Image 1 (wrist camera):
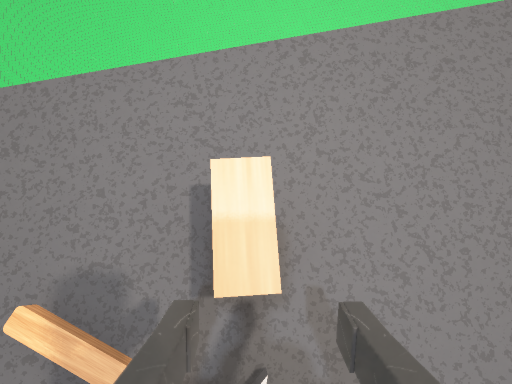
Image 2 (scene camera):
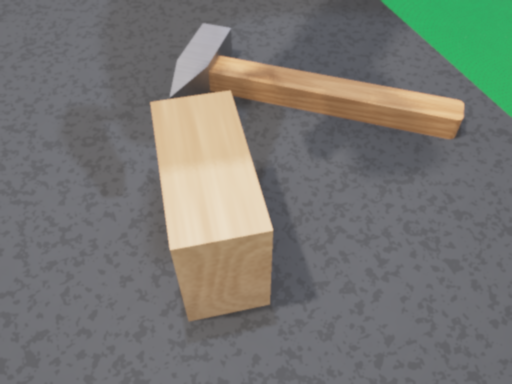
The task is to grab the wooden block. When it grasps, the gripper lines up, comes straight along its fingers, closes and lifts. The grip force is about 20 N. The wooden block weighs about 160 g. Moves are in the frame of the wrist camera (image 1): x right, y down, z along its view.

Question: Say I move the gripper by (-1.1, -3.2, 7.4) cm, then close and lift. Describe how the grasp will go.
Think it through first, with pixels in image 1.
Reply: Open fingertips: (202, 227) and (293, 229)
Their height above the table: 6.3 cm
Way in: clear.
The fingers overlap it by 0.9 cm from their tips.
Width at the pads: 4.3 cm
Once gripped, the pads press on it about 5° from head-on.
Weight: about 160 g
Center of mass: (244, 230)
The pads can hold that.
Answer: It's held firmly, and lifts cleanly.
